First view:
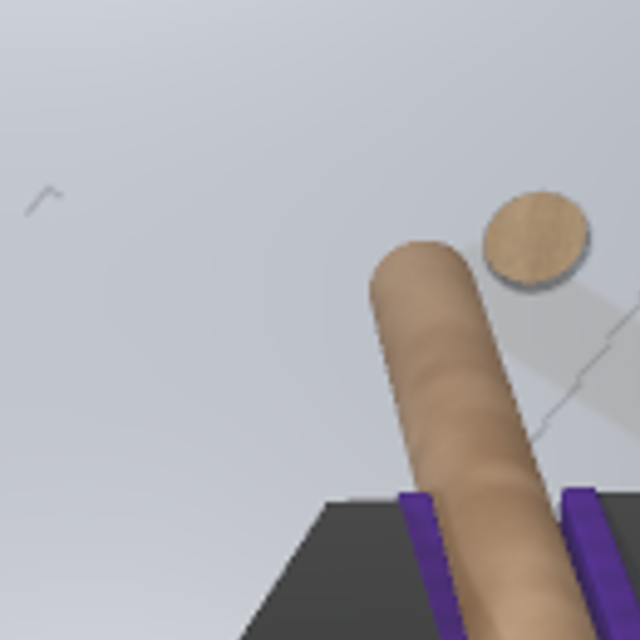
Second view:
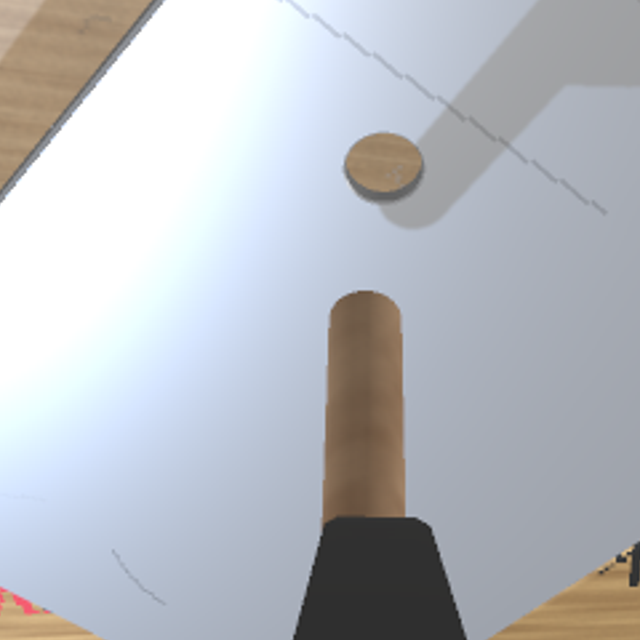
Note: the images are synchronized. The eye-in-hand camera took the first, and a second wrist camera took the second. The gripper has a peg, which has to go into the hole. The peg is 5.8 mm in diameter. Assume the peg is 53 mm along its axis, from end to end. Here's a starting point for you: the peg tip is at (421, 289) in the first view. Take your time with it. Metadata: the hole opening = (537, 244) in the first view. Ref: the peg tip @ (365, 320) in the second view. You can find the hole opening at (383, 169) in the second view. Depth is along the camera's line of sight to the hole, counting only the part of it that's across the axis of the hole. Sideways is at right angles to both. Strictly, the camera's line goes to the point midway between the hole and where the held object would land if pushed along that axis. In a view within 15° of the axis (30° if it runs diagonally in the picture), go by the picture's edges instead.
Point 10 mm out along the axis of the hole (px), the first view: (565, 311)
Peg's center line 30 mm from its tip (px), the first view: (497, 551)
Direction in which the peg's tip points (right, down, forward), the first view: [-0.04, -0.51, 0.86]
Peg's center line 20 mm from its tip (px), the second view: (364, 499)
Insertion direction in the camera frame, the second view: [0.00, -0.75, 0.66]
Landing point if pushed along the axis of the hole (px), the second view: (365, 252)
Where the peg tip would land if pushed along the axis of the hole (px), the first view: (403, 228)

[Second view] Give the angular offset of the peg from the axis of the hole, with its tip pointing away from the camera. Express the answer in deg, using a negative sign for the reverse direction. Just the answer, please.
0.0

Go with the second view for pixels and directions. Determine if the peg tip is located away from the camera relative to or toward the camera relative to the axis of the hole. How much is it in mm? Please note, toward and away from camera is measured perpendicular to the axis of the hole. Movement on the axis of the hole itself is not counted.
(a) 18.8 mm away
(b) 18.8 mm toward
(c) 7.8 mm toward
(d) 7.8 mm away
d

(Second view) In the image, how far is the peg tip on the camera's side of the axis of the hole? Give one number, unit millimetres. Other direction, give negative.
-7.8
